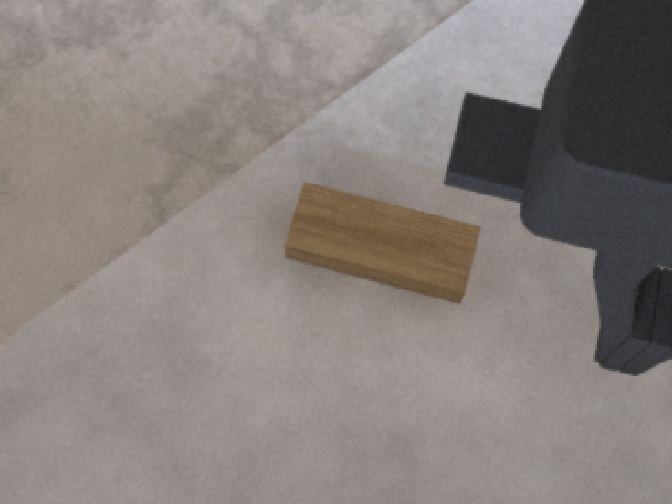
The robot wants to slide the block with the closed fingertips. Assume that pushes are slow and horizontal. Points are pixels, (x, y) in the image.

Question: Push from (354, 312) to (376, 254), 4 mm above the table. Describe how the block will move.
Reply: It slides along with almost no turn.

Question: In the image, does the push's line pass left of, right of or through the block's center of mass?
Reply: Through it

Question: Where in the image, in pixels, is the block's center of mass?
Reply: (381, 242)

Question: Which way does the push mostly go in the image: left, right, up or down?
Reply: up
